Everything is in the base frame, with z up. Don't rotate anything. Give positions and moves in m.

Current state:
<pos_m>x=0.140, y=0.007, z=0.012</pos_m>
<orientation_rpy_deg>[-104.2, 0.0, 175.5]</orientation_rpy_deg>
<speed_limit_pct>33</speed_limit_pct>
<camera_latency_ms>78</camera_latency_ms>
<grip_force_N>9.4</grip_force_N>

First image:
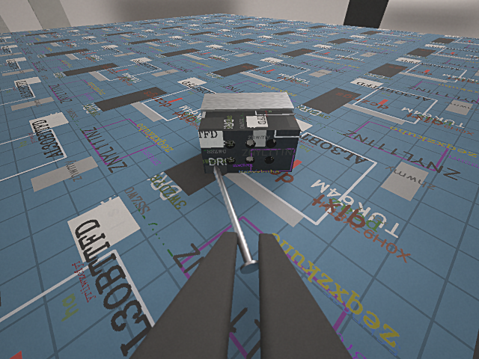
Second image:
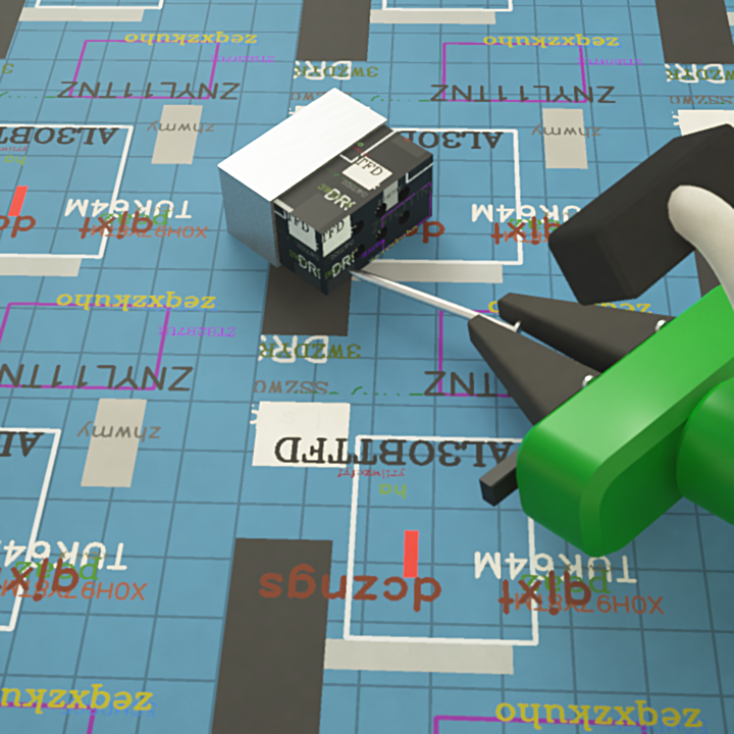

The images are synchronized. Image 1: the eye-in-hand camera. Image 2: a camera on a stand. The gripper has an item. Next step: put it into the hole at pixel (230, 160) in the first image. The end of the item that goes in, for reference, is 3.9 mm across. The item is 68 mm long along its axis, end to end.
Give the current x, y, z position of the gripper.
x=0.140, y=0.007, z=0.012
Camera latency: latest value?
78 ms
